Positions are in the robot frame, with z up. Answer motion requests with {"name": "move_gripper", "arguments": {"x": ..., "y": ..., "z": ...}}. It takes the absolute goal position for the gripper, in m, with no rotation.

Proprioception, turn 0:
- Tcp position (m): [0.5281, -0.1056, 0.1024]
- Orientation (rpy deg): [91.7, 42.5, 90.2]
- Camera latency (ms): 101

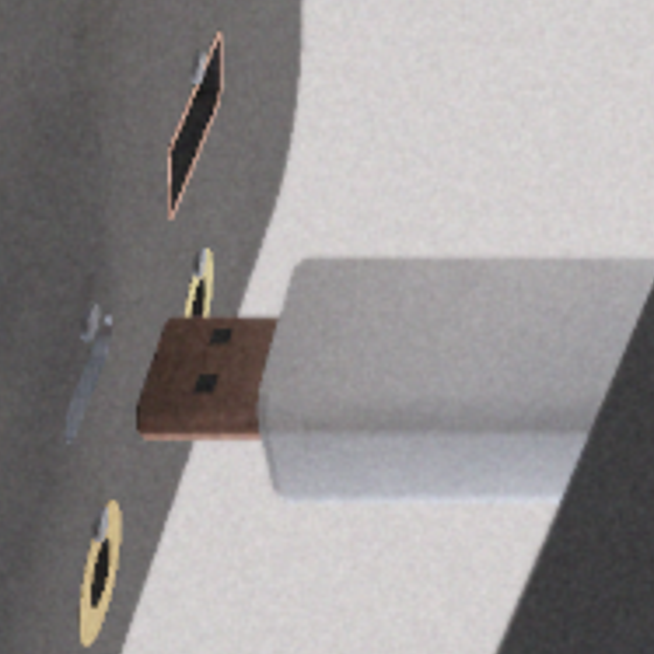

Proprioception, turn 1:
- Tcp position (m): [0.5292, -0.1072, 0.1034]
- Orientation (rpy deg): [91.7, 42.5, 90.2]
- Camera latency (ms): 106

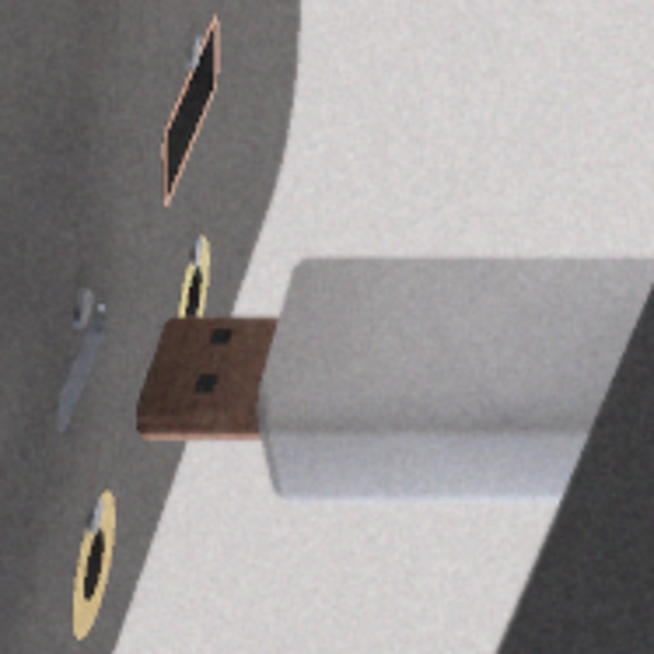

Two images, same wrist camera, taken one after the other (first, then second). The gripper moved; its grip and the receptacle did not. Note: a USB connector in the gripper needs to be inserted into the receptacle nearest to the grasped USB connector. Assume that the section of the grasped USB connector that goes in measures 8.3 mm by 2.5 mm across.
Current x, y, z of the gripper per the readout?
[0.5292, -0.1072, 0.1034]
